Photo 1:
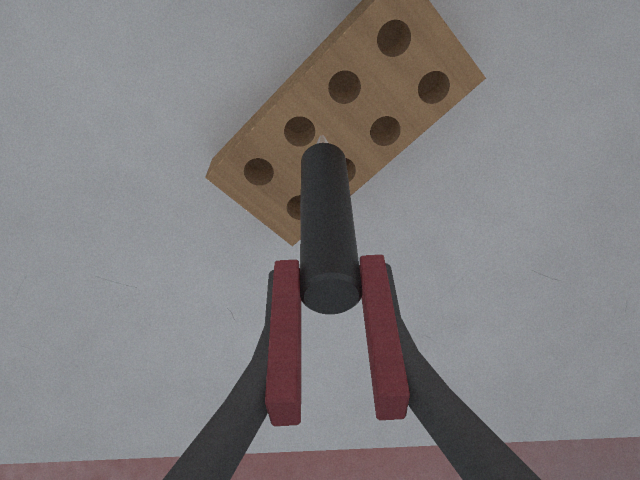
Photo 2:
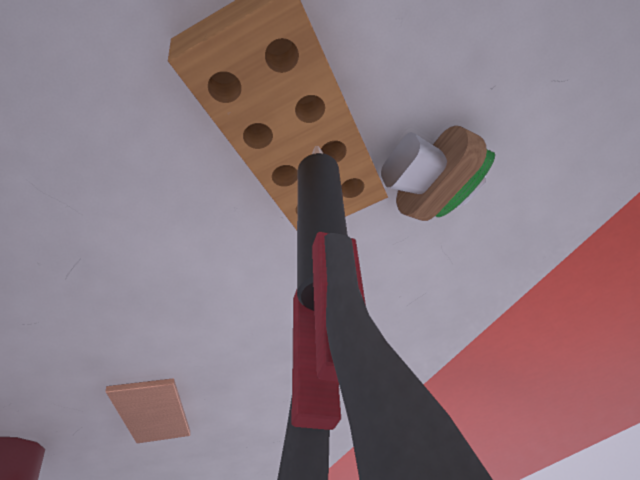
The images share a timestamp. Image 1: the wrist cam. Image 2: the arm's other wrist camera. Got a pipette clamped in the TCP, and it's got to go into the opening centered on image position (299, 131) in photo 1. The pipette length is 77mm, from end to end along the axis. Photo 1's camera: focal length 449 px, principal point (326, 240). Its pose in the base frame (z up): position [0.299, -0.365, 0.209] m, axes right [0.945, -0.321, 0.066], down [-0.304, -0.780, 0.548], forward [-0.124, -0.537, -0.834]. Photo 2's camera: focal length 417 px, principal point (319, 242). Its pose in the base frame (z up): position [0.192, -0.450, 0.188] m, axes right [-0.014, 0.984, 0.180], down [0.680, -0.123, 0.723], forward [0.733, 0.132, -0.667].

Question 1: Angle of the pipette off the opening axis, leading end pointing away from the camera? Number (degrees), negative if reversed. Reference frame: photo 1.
-9
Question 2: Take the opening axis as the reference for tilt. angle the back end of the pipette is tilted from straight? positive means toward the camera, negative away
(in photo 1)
-9°
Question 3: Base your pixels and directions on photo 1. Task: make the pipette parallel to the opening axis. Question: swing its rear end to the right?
yes
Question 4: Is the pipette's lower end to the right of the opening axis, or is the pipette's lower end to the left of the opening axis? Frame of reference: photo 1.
right
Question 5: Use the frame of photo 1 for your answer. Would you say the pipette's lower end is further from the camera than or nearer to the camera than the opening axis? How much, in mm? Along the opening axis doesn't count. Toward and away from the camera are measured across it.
nearer, 2.3 mm
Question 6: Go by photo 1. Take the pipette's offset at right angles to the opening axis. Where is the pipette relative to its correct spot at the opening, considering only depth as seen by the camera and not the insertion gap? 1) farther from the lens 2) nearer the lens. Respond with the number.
2
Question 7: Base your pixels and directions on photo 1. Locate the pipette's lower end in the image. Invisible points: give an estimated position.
(322, 137)
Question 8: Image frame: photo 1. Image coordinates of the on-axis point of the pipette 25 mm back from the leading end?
(324, 175)
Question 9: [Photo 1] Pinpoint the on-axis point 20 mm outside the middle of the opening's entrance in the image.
(300, 150)
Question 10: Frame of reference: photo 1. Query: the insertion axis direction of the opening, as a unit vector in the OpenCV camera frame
[-0.07, -0.55, 0.83]
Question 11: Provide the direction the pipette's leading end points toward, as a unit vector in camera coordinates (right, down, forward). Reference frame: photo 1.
[-0.04, -0.68, 0.74]
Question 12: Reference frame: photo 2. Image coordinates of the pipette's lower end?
(316, 148)
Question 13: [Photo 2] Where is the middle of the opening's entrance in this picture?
(310, 109)
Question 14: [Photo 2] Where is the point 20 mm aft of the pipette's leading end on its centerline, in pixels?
(318, 175)
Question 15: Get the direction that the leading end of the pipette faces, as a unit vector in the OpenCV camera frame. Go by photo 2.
[-0.04, -0.68, 0.74]
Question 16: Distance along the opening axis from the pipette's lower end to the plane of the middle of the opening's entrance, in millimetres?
15.0 mm
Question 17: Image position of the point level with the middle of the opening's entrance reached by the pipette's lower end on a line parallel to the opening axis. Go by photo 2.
(310, 127)
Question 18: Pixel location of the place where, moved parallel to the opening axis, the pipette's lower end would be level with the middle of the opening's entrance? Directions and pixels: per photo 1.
(319, 124)
